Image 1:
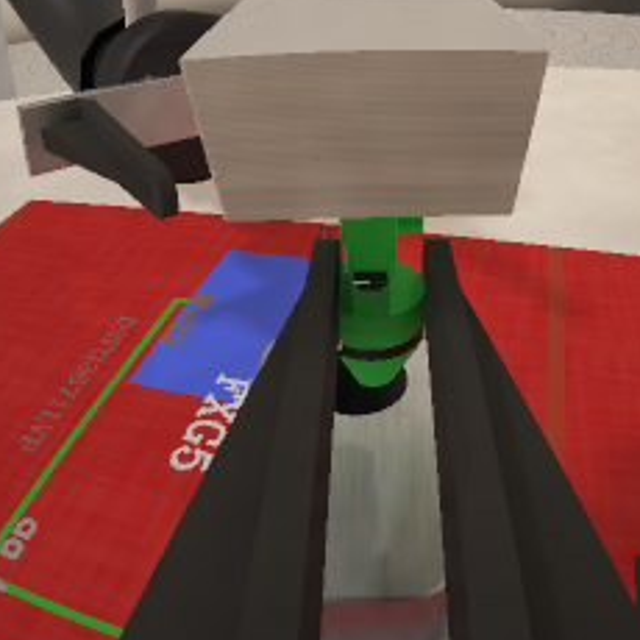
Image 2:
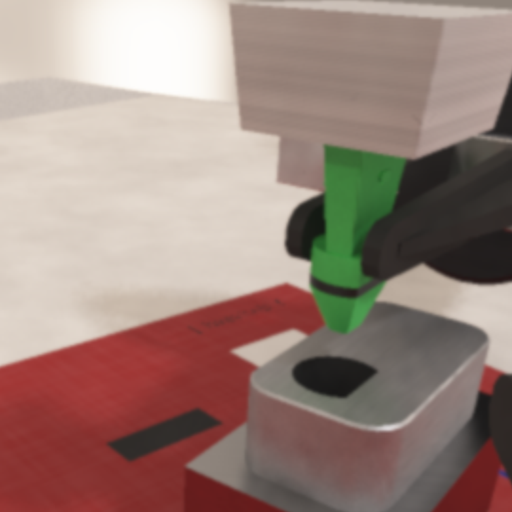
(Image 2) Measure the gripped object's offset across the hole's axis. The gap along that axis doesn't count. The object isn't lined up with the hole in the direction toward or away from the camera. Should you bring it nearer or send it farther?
Nearer
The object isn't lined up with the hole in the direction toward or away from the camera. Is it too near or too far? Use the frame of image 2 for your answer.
Too far
